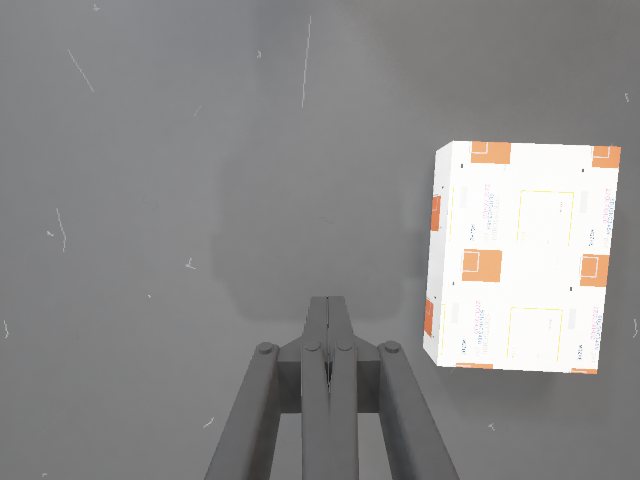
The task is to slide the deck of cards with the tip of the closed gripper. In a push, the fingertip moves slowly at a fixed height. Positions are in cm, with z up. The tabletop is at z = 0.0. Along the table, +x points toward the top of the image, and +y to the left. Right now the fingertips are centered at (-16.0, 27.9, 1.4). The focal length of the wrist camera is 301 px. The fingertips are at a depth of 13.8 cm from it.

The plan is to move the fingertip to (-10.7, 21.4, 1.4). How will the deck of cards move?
It slides, and turns clockwise by about 20° (seen from above).

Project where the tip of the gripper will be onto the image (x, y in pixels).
(475, 200)

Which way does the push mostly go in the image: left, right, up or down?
right

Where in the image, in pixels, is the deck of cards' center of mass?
(512, 256)
